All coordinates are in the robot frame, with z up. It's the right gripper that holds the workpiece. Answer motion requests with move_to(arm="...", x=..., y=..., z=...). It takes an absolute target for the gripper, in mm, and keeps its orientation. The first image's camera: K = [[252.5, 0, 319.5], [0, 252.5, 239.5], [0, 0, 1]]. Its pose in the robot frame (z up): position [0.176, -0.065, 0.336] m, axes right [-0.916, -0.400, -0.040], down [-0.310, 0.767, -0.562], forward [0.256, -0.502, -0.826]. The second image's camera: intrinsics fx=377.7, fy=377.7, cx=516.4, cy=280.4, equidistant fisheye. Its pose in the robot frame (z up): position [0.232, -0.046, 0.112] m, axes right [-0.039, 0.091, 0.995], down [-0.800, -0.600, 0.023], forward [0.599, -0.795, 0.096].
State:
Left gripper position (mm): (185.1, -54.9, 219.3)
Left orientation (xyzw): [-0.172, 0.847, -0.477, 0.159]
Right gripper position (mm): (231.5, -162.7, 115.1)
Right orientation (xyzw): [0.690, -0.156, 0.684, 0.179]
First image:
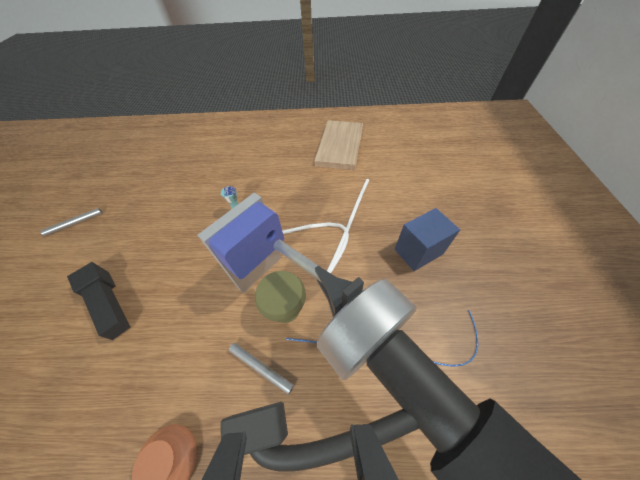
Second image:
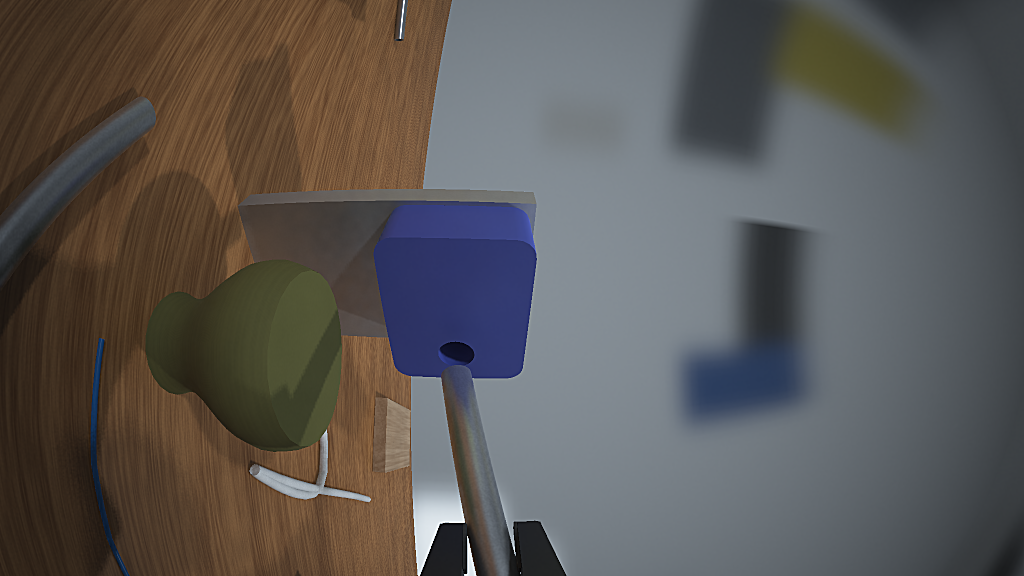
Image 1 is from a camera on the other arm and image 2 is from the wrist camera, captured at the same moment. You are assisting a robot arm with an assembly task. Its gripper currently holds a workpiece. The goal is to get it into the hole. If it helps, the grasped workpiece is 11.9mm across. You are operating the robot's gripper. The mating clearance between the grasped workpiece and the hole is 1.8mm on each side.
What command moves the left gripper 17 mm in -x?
move_to(arm="left", x=168.1, y=-54.9, z=219.3)
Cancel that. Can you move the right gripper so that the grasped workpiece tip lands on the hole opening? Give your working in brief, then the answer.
Now at (231.5, -162.7, 115.1)
Move by (13.0, -8.2, -0.8)
x: 231.5 + 13.0 = 244.5
y: -162.7 - 8.2 = -170.9
z: 115.1 - 0.8 = 114.3
Final answer: move_to(arm="right", x=244.5, y=-170.9, z=114.3)
